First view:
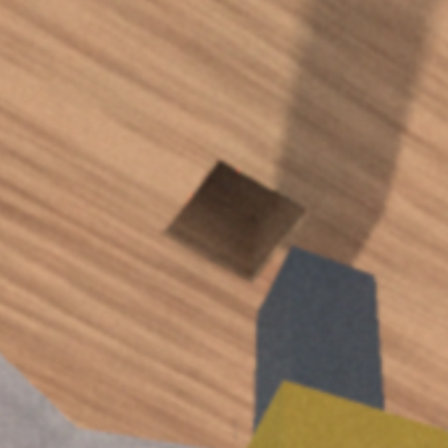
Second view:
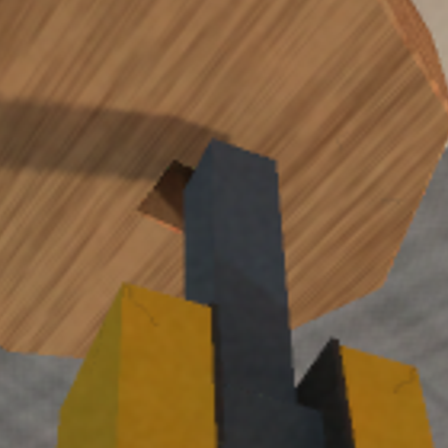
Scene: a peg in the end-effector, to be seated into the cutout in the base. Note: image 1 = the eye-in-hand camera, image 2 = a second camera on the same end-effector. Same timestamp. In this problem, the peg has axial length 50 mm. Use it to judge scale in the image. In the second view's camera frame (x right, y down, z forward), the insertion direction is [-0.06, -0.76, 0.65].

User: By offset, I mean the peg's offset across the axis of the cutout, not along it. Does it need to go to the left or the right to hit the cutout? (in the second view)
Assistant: left
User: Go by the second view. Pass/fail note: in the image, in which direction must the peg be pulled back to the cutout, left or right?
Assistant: Left
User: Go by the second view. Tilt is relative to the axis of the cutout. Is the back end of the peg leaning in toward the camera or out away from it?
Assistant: toward
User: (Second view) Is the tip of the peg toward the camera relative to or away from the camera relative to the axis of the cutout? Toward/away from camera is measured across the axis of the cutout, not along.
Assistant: Toward
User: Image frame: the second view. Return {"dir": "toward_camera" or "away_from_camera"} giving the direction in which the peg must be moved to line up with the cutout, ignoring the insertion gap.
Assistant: {"dir": "away_from_camera"}
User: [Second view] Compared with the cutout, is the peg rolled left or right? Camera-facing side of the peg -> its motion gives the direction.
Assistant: Left
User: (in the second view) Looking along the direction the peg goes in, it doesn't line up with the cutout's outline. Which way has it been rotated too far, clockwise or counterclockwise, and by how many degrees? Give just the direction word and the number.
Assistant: counterclockwise 11
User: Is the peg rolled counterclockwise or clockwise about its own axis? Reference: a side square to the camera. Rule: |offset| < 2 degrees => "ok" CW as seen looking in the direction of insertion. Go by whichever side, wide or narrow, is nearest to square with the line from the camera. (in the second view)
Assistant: Clockwise
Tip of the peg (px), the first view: (315, 294)
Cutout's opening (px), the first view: (235, 222)
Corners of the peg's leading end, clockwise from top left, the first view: (291, 244), (375, 275), (337, 341), (256, 313)
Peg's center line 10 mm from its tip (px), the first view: (316, 371)
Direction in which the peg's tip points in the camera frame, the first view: [-0.01, -0.71, 0.71]
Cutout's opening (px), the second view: (186, 202)
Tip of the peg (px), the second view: (229, 175)
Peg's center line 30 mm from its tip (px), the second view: (237, 386)
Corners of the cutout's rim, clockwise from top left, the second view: (175, 162), (238, 193), (197, 239), (135, 211)
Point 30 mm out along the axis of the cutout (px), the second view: (197, 409)
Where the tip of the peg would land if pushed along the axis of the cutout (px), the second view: (228, 155)
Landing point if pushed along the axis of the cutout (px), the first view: (316, 269)
